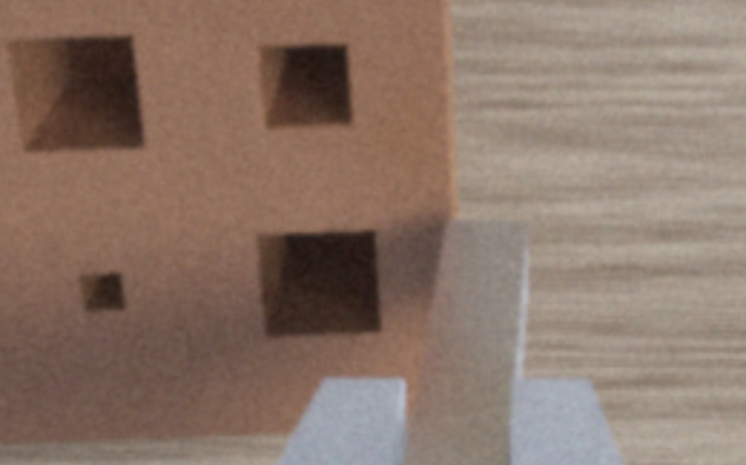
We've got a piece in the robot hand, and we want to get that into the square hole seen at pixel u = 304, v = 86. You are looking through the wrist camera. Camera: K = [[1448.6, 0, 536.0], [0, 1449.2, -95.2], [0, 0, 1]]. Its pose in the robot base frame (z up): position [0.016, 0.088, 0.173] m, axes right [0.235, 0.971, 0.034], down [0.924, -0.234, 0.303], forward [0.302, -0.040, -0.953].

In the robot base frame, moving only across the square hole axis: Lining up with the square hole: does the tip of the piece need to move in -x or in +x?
-x

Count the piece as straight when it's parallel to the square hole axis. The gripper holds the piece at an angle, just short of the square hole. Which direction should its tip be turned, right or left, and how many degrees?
Left, 3.8 degrees

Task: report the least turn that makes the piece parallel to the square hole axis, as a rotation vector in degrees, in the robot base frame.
[-5, -3, 0]

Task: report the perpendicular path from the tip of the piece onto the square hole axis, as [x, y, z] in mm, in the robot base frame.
[-20.4, -12.6, 0.0]

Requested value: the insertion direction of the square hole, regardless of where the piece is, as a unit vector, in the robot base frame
[0.00, 0.00, -1.00]

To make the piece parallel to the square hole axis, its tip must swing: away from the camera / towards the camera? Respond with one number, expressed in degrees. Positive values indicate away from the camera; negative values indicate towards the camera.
4.4

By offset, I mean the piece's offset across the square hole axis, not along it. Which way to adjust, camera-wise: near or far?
Near.
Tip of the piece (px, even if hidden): x=488, y=251
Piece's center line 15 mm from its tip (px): x=475, y=353
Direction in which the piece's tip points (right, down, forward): [0.04, -0.37, 0.93]
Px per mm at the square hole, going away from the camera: 9.8
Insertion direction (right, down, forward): [-0.03, -0.30, 0.95]
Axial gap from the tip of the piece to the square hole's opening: 1.5 mm
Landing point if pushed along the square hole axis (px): x=488, y=243
